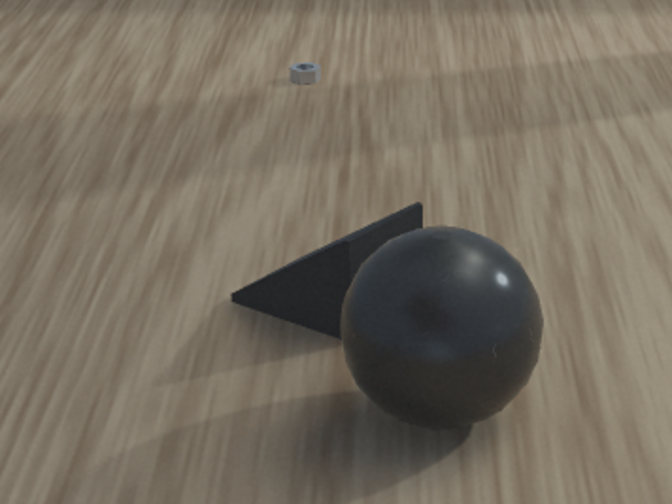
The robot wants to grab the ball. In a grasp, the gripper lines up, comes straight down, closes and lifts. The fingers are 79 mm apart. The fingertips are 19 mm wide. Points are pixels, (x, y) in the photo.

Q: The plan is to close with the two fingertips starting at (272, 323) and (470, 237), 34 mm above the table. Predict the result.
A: It slips out as the fingers close.
